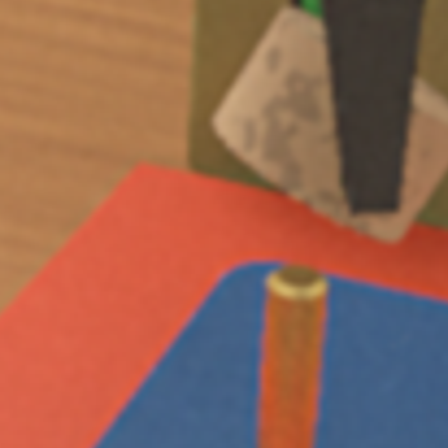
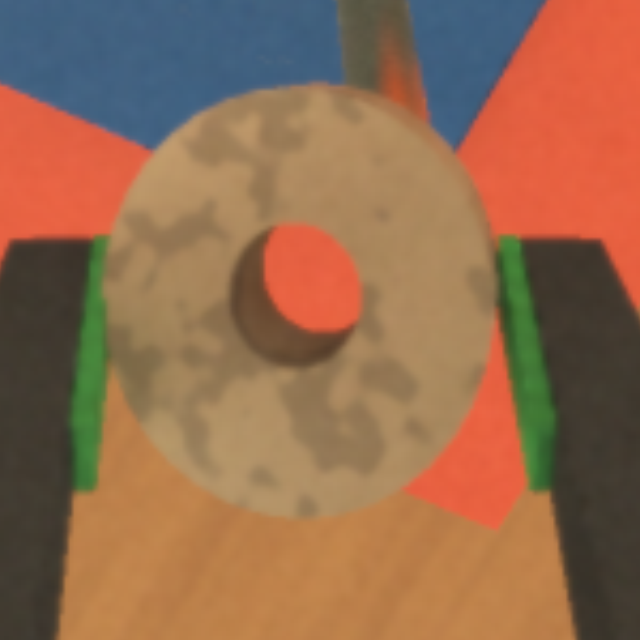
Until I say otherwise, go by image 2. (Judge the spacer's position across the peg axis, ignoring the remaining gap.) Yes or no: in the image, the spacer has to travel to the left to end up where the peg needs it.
No
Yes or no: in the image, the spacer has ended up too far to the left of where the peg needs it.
Yes
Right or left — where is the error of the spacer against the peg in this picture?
Left
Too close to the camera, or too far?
Too close.
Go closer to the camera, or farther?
Farther.
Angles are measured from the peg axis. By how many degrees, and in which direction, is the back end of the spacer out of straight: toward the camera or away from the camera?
31.1°, toward the camera
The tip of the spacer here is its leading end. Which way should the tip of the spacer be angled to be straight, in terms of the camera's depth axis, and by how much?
Toward the camera, 31.1°
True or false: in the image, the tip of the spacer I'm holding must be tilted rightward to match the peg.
False
